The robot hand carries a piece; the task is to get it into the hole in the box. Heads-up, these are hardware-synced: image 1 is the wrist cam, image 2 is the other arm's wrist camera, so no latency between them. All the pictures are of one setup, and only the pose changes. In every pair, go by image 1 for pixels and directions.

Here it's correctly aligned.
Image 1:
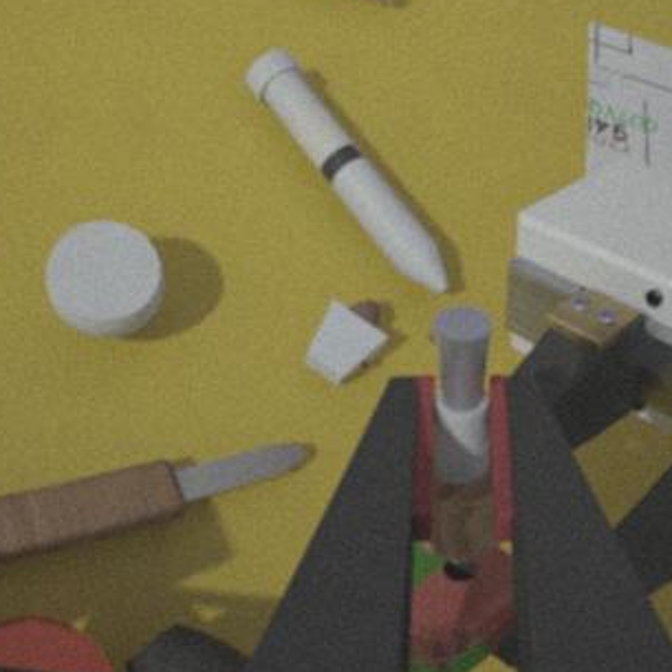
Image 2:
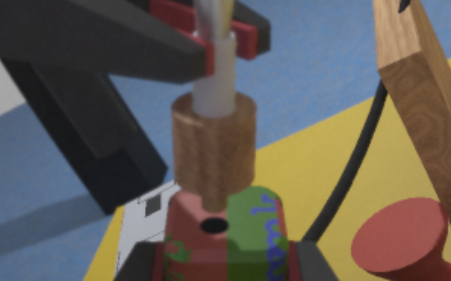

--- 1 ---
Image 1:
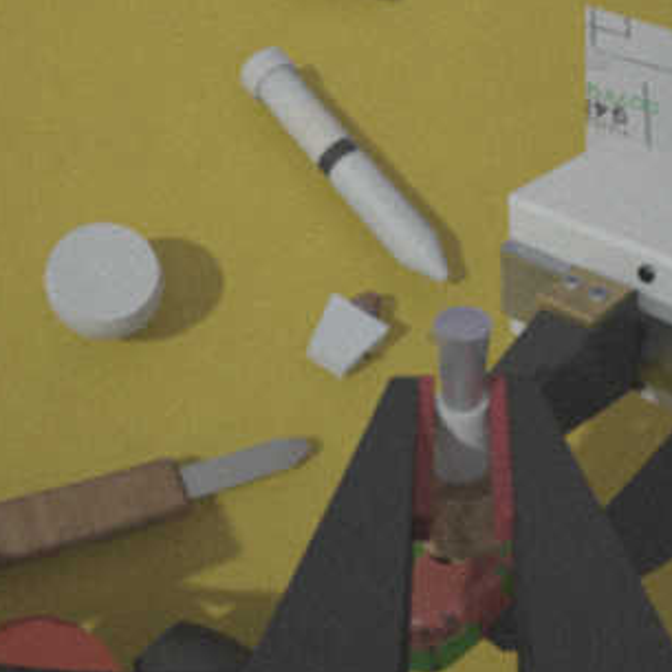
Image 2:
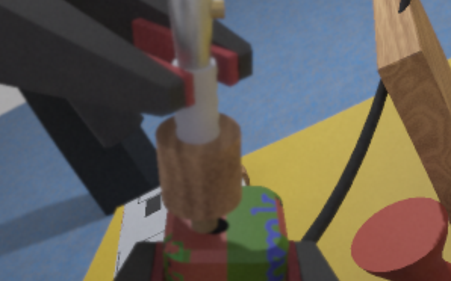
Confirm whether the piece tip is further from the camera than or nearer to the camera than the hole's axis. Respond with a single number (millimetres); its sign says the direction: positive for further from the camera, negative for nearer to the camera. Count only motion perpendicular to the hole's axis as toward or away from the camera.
-1
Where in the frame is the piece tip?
(460, 551)
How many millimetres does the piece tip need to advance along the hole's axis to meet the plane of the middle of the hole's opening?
1 mm

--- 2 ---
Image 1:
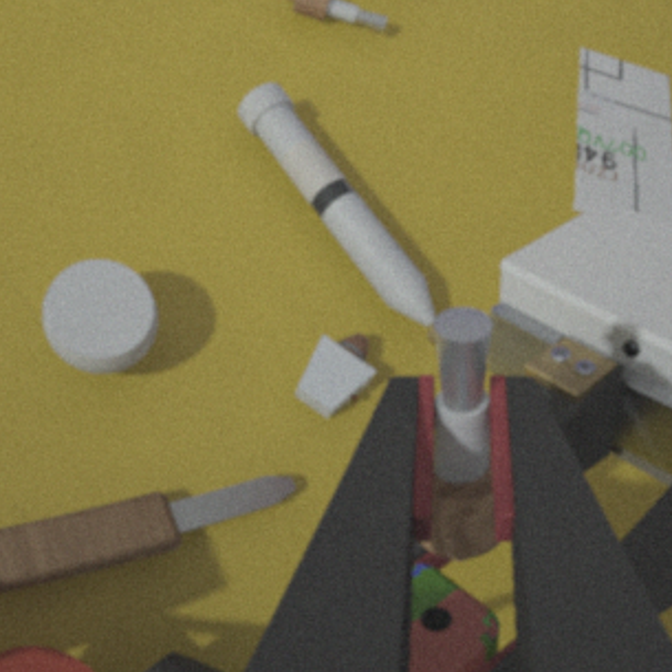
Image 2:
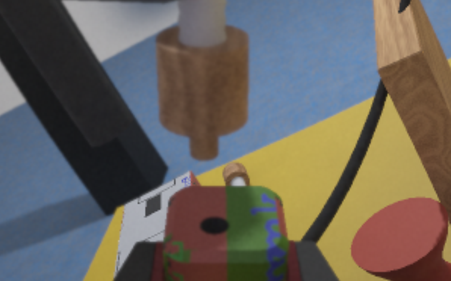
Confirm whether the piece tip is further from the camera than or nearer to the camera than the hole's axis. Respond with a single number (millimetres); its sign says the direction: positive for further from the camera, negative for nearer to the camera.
+2
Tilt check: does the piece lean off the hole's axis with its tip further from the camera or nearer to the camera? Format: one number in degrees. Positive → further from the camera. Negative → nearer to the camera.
0
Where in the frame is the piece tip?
(459, 550)
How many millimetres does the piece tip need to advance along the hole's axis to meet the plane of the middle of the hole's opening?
21 mm

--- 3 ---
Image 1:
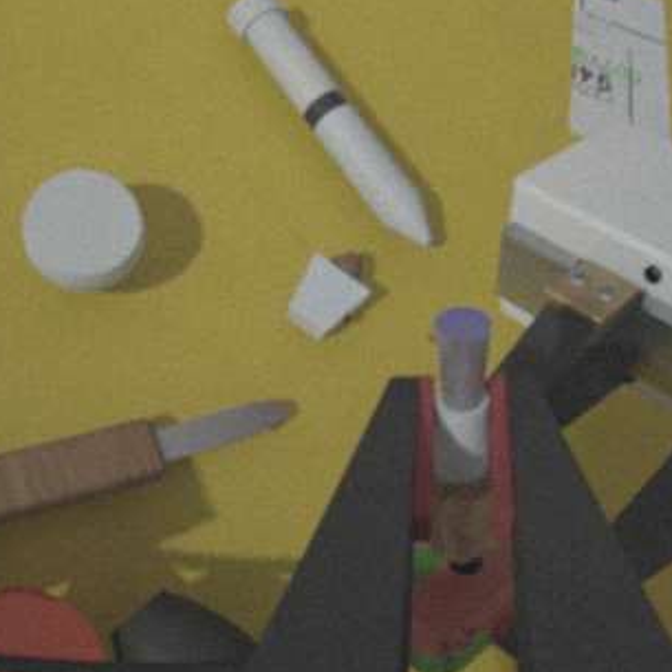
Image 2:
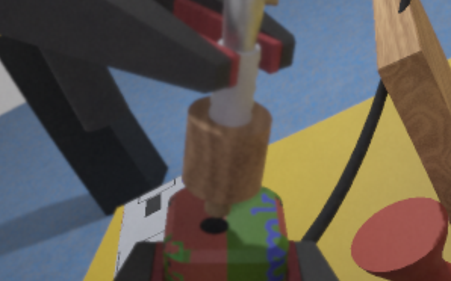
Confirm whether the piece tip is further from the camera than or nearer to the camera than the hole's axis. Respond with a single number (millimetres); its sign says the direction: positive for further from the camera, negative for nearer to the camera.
0
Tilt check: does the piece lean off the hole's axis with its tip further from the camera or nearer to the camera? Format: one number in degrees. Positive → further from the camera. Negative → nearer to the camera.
-5
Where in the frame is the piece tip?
(460, 551)
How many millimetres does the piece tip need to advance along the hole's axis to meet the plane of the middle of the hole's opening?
3 mm
